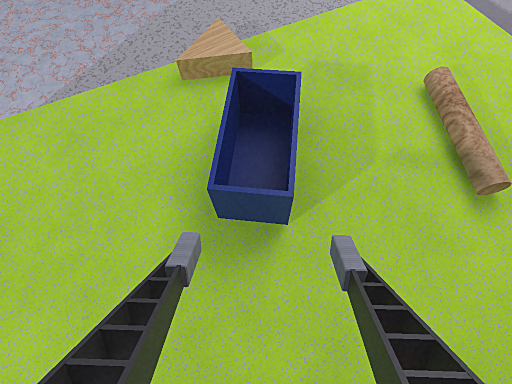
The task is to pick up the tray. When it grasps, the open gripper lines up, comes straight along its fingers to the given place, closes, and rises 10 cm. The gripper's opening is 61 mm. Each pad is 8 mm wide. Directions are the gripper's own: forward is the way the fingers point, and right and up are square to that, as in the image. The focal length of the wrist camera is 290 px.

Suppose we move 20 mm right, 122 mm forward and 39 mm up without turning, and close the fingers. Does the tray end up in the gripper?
Yes.
